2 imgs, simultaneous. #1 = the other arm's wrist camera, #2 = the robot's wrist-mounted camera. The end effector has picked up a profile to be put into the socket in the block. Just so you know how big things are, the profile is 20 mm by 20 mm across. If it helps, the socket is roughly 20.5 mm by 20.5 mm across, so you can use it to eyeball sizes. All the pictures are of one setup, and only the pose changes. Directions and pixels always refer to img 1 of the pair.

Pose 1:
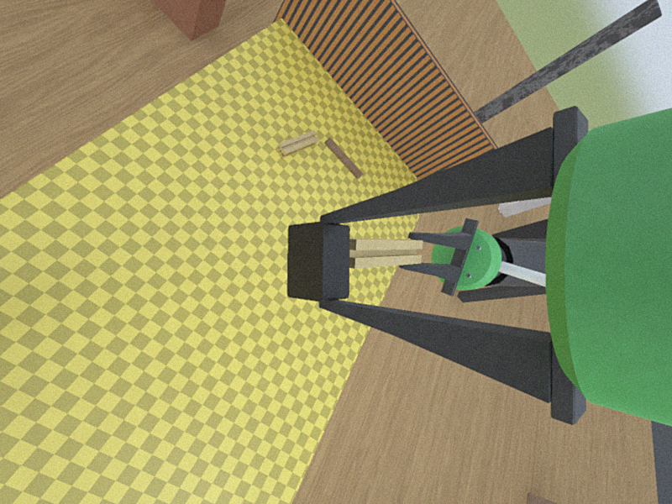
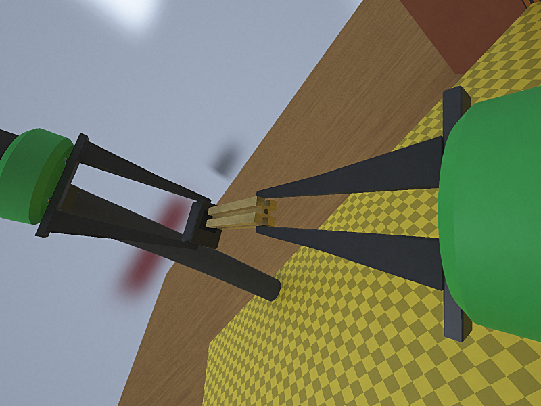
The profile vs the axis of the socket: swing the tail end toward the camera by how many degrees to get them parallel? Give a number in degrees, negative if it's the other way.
-2
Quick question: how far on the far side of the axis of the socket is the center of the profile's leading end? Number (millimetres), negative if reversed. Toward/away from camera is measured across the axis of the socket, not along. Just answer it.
0.2
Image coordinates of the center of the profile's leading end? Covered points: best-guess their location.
(345, 252)

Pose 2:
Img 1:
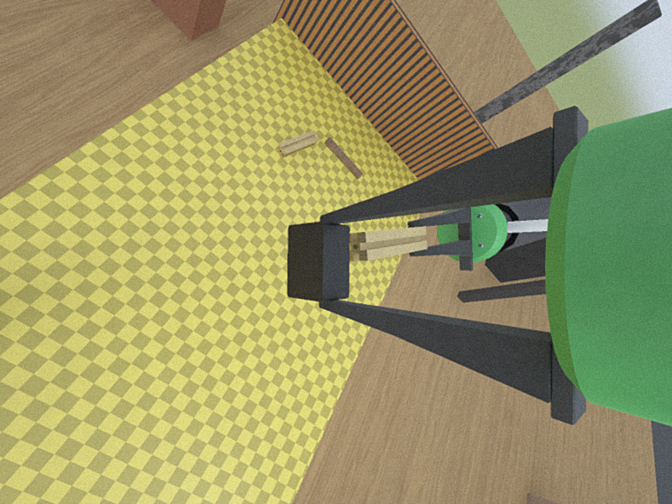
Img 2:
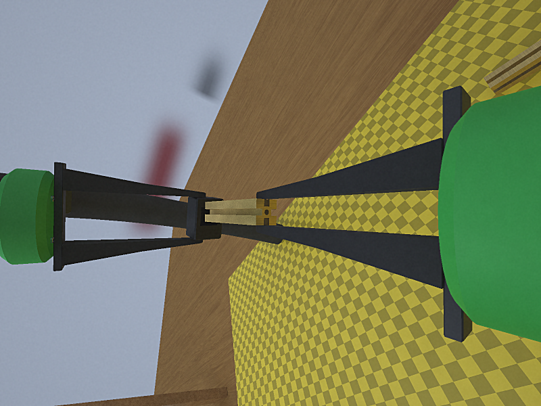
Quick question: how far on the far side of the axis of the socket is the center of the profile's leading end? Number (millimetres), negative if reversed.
-3.9
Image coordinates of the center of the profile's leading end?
(355, 246)
